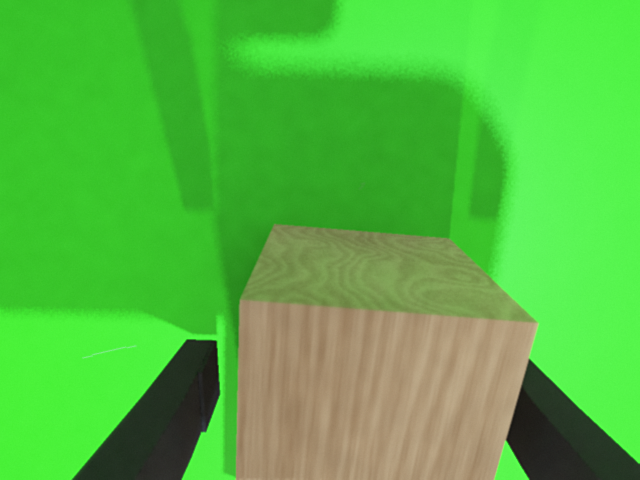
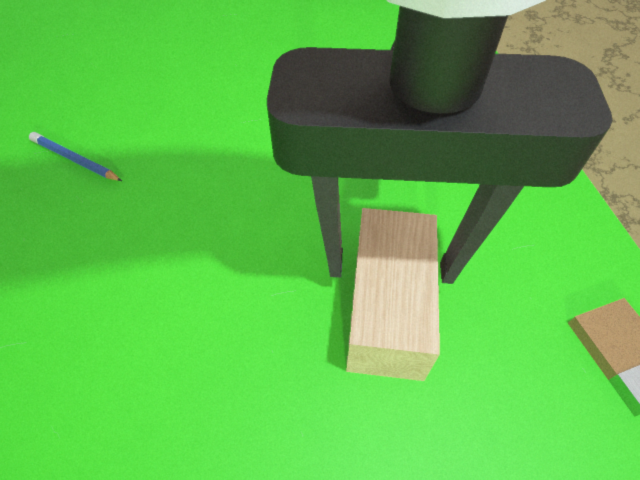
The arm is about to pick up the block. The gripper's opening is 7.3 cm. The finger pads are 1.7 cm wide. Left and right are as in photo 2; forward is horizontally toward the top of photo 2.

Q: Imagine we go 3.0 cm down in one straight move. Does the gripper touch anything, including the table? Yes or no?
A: Yes
